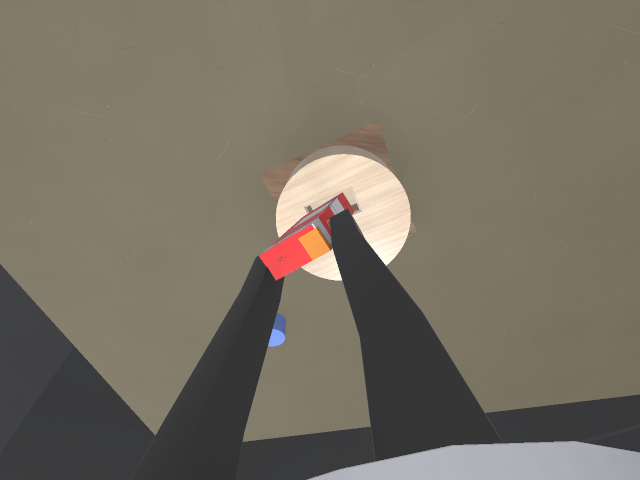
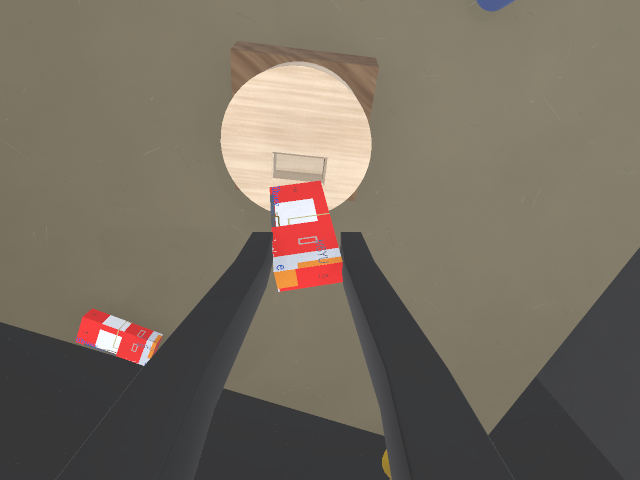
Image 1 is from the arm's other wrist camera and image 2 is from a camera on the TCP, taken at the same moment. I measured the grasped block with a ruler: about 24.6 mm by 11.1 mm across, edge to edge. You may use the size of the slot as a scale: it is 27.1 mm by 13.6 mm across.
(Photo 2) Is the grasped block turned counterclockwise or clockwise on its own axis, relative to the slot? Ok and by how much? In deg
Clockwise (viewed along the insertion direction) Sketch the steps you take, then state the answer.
Across its tip, its midline runs from x=271, y=196 to x=321, y=190
Matched to the slot, that would run from x=271, y=193 to x=321, y=193
So it's rolled about 10° counterclockwise
So: 10° counterclockwise
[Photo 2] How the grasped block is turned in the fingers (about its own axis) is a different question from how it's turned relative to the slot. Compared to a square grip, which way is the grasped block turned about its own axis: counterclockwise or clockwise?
Counterclockwise
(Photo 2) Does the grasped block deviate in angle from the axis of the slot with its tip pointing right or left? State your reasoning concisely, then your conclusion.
Tip at x=296, y=193
50 mm back along its center line: x=308, y=267
If it were straight, that would be at x=286, y=250
The difference has a component of 24.4 px right
At about 2.73 px/mm, that's 24.4 / 2.73 = 8.9 mm
Its tail end leans asin(8.9 / 50) = 10° that way, so its tip points left
So: Left
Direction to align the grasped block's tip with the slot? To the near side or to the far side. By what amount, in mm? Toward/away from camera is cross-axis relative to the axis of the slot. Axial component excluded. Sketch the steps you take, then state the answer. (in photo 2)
Photo 2: tip at x=296, y=193, slot at x=298, y=169
Photo 1: tip at x=328, y=213, slot at x=333, y=208
Let g be the gap along the axis, d the offset away from photo 2's camera, and s the offset to the right in photo 2
s ≈ 1.1 mm
In photo 2 it looks 11.6 mm out along the axis: 0.34 g + 0.94 d - 0.01 s = 11.6
In photo 1 it looks 2.4 mm out along the axis: 0.32 g - 0.91 d + 0.27 s = 2.4
Solving: g = 20.6 mm, d = 4.9 mm
So: 4.9 mm to the near side
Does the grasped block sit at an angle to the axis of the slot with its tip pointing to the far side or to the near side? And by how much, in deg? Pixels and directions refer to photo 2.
8° to the near side
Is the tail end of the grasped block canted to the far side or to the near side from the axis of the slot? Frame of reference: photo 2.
Far side
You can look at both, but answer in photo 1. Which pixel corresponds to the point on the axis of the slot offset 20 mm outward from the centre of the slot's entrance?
x=333, y=221
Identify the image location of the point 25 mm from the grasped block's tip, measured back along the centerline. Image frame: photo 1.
x=315, y=228
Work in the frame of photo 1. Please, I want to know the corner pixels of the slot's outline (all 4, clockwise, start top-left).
x=306, y=207, x=350, y=188, x=359, y=210, x=316, y=227
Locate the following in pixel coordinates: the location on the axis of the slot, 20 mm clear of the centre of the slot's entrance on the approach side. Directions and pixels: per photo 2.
x=295, y=183
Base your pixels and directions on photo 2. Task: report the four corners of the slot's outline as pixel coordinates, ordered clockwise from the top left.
x=273, y=154, x=325, y=159, x=322, y=183, x=272, y=178
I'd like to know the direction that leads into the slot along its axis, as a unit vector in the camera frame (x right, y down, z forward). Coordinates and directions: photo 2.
[0.01, -0.53, 0.85]
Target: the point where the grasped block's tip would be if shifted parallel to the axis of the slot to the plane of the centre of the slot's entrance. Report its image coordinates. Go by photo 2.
x=299, y=178
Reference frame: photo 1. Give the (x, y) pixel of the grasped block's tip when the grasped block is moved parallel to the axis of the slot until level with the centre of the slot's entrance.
x=328, y=201
